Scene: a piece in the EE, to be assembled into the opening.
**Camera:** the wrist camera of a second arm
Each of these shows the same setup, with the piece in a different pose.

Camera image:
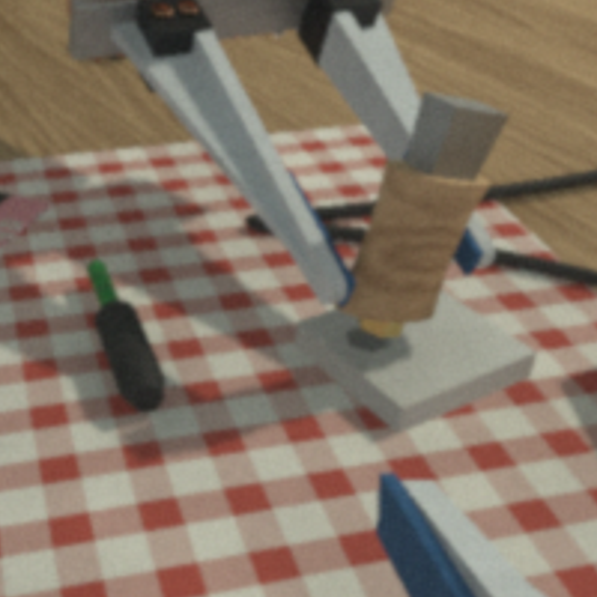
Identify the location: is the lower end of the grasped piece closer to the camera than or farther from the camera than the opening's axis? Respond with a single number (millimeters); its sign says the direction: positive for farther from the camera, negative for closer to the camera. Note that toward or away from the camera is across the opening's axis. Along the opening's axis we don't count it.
-4.7

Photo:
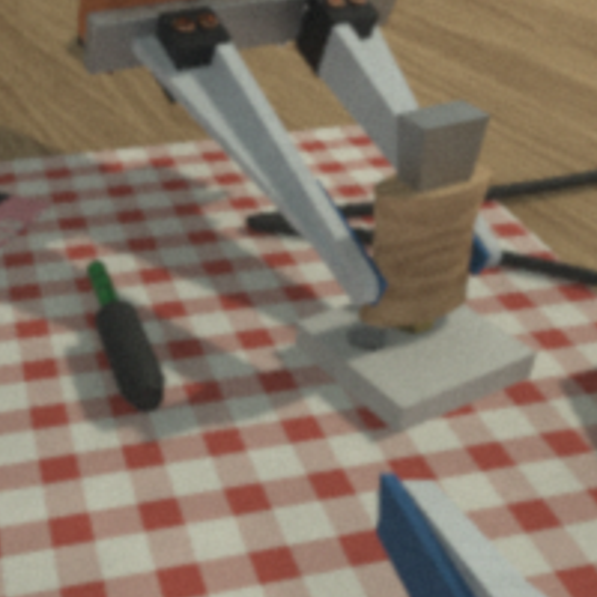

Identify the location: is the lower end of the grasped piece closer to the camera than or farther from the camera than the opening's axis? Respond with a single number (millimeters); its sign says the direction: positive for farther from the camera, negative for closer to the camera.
+10.5

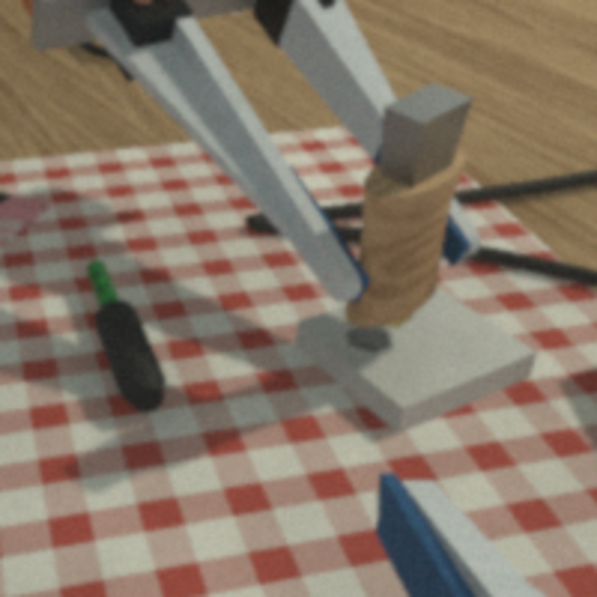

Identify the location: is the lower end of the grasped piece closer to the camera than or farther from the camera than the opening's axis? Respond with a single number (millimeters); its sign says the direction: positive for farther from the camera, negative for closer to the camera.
+1.6

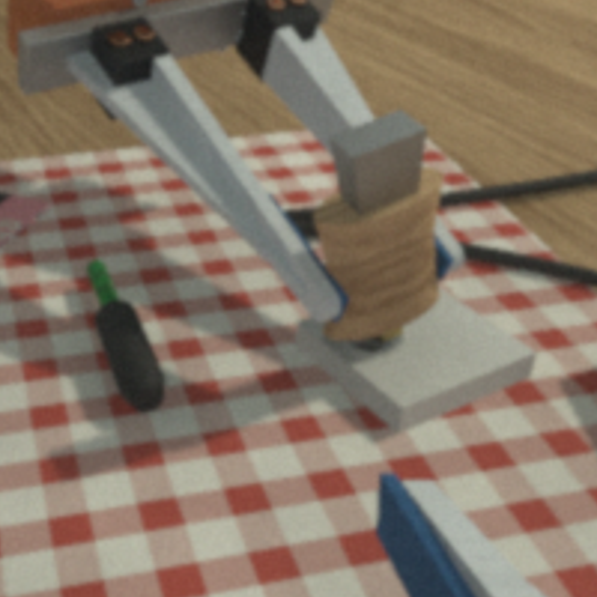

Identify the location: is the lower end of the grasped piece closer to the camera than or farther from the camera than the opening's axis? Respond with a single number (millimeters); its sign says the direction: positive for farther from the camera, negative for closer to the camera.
+2.9

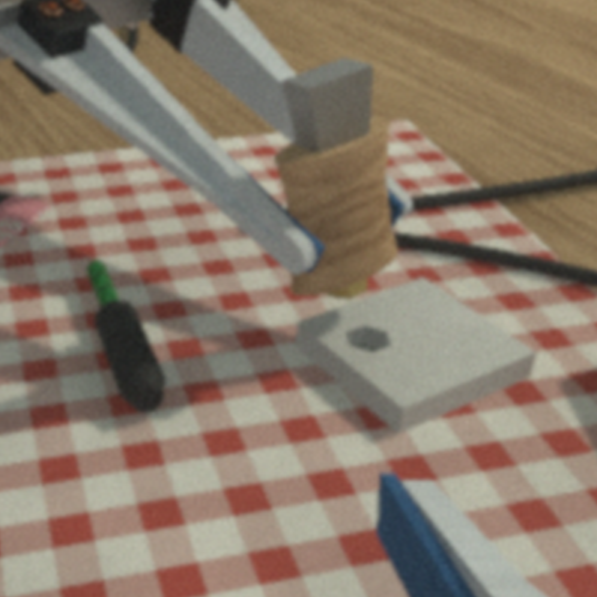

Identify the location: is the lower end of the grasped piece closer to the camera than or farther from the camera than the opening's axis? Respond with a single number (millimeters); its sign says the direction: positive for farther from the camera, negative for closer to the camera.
+10.2

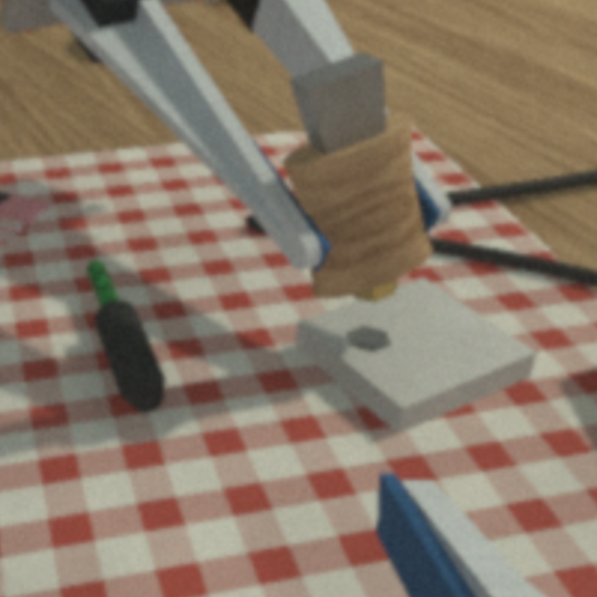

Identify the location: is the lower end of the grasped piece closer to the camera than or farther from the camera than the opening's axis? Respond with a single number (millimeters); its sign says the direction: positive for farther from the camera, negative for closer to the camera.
+2.6
